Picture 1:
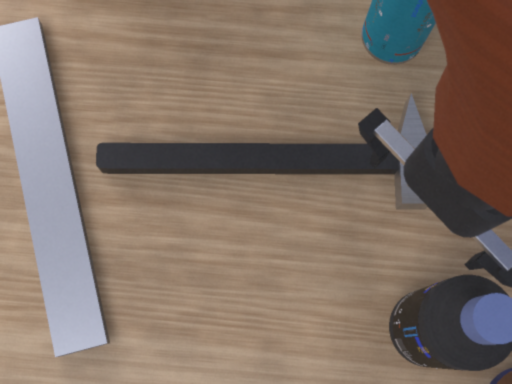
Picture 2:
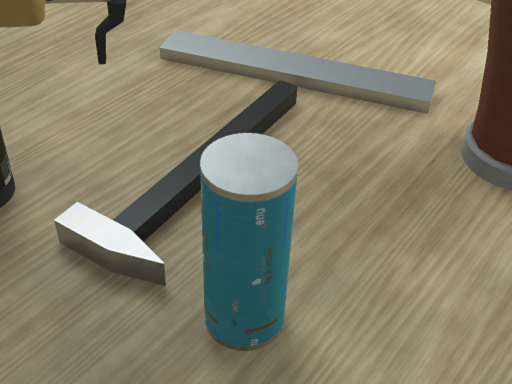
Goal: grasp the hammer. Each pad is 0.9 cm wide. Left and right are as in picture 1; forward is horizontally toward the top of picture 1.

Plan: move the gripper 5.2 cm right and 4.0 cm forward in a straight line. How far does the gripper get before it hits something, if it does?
All the way
